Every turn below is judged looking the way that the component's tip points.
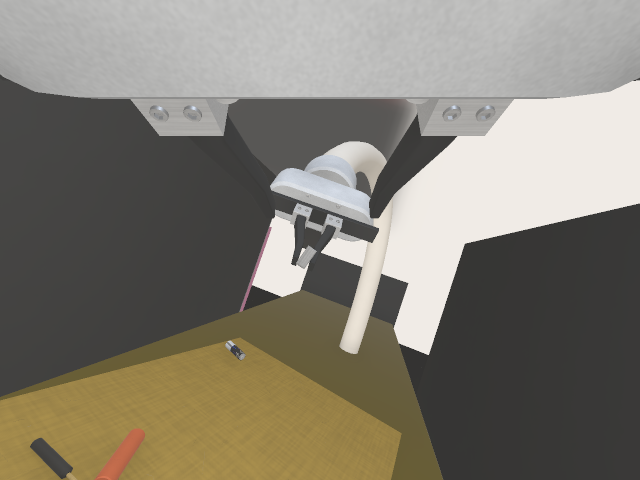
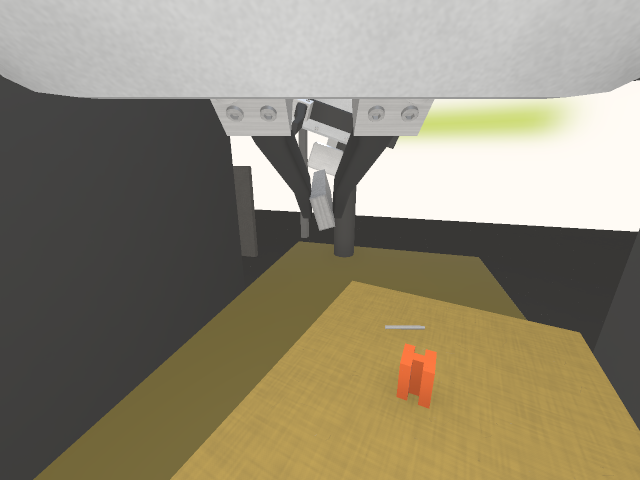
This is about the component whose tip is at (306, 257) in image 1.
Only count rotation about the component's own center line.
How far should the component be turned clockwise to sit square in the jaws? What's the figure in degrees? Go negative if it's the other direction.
16.3
